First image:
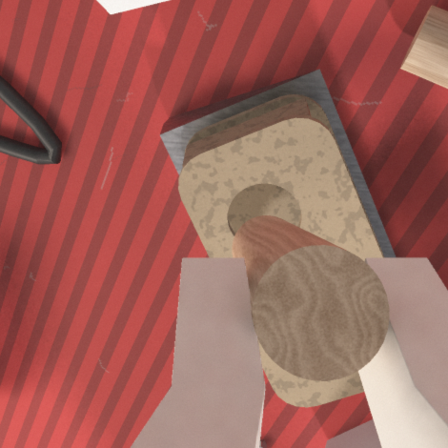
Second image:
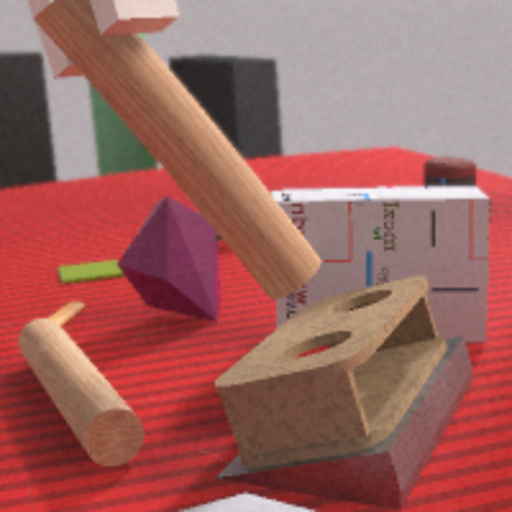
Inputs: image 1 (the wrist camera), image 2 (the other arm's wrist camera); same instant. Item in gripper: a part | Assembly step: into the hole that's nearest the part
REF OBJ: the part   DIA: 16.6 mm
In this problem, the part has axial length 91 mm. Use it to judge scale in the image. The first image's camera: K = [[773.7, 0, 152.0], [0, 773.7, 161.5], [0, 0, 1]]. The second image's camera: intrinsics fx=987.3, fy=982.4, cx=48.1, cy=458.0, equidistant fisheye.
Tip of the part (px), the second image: x=294, y=277
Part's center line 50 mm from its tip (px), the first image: x=287, y=273
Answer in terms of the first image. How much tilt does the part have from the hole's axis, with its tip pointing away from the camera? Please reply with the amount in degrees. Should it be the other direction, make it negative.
22
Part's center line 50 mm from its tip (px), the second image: x=172, y=125
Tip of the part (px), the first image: x=266, y=249
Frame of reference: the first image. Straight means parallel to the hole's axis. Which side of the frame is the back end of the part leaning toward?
Right
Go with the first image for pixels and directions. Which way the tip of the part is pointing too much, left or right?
It points too much to the left.
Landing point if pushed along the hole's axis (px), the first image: x=264, y=218
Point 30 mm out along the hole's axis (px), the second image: x=279, y=235
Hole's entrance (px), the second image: x=317, y=344
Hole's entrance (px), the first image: x=264, y=217
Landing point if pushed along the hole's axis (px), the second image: x=317, y=344
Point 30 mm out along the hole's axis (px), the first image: x=267, y=272
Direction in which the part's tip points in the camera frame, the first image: [0.07, 0.03, 1.00]
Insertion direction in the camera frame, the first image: [0.11, -0.34, 0.93]
